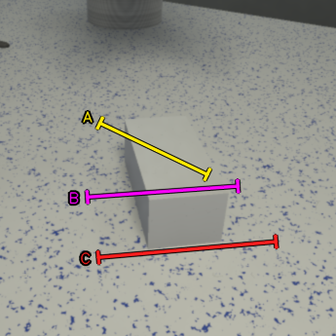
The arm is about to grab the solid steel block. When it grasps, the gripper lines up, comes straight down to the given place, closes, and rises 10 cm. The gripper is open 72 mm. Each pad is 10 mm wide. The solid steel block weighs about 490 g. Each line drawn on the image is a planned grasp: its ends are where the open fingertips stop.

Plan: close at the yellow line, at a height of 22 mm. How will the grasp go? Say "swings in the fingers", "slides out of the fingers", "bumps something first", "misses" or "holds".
bumps something first
